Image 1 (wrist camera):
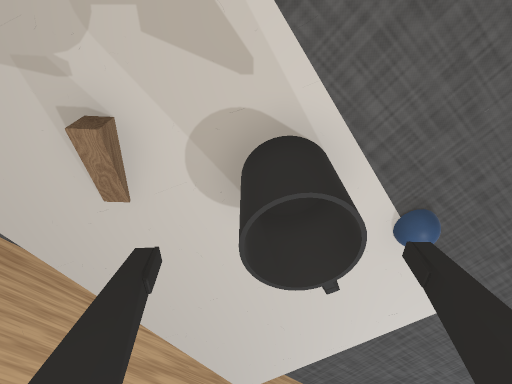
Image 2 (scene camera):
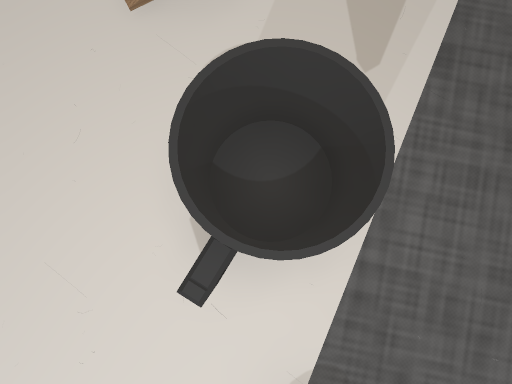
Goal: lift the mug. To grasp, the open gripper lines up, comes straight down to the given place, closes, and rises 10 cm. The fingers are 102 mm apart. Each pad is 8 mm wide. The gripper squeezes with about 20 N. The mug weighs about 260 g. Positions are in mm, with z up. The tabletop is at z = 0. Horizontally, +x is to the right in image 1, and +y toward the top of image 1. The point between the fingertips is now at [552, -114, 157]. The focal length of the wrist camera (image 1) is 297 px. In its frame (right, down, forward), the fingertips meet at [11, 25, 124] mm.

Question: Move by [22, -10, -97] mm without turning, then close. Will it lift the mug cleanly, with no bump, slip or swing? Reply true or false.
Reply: false
